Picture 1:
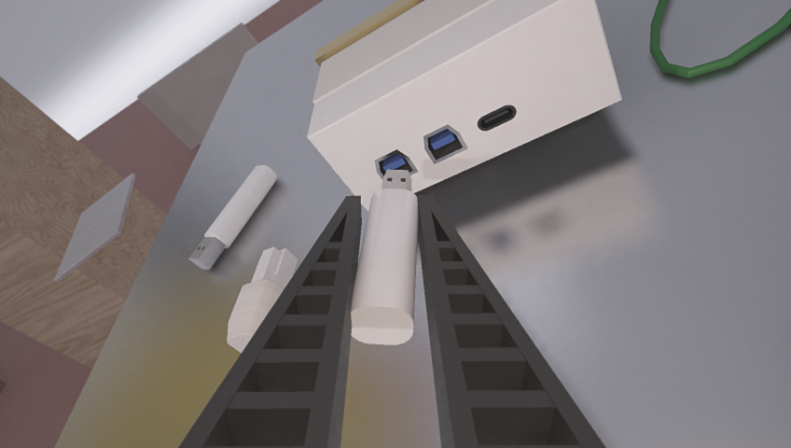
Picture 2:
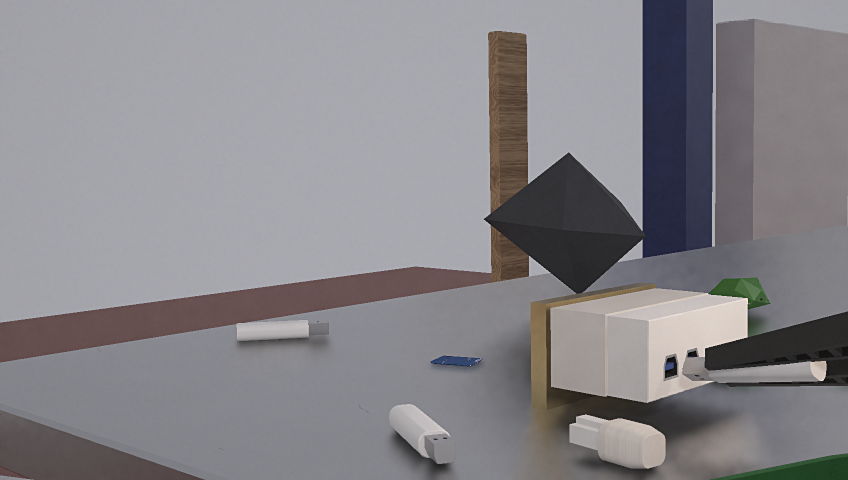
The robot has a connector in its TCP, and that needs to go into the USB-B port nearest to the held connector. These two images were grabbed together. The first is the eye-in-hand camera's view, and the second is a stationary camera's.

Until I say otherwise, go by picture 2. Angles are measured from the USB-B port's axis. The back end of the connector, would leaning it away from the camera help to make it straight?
Yes

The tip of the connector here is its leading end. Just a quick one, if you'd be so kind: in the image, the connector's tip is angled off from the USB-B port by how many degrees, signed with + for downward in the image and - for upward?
+9°

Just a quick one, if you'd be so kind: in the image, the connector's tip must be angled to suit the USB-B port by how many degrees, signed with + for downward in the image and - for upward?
-9°

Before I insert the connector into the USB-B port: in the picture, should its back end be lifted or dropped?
Dropped

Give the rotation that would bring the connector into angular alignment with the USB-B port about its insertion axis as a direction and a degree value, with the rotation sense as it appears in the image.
anticlockwise 30 deg

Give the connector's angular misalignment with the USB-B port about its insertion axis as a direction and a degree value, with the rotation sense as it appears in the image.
clockwise 30 deg

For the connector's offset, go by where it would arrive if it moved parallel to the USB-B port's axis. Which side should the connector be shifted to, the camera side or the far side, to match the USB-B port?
The camera side, 0.9 mm.

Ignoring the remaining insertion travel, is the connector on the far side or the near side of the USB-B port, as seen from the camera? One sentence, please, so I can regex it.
It is on the far side.
